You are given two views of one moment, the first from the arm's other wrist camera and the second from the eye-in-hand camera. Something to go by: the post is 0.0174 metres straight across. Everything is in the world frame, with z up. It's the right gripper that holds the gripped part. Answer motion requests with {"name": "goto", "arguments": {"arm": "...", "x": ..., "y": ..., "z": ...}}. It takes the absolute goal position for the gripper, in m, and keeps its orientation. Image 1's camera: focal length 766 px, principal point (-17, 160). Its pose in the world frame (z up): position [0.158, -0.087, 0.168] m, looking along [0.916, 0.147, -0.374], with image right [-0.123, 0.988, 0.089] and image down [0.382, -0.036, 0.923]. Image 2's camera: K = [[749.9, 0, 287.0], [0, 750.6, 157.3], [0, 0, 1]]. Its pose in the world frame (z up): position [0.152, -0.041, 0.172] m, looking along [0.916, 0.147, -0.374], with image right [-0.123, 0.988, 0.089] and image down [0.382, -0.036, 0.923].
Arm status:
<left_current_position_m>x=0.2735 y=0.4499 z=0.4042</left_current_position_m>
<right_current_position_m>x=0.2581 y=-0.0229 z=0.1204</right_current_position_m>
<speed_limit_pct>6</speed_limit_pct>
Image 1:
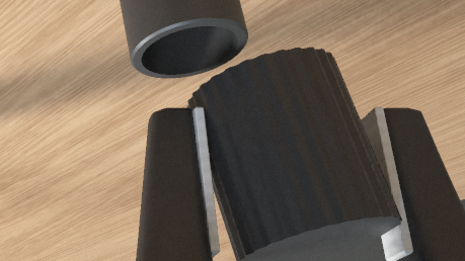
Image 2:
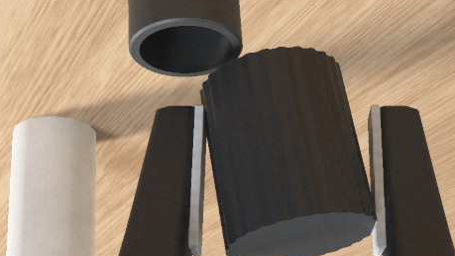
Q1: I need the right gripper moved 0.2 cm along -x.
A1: {"name": "goto", "arguments": {"arm": "right", "x": 0.2561, "y": -0.0229, "z": 0.1204}}
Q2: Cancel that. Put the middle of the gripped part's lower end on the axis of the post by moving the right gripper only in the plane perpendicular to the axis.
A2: {"name": "goto", "arguments": {"arm": "right", "x": 0.2520, "y": -0.0364, "z": 0.1204}}
